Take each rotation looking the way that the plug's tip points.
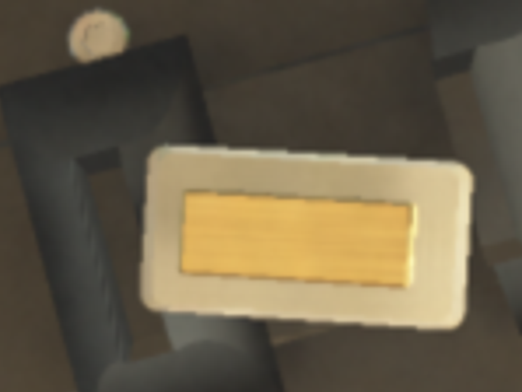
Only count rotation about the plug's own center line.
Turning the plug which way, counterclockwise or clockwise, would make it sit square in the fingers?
Clockwise
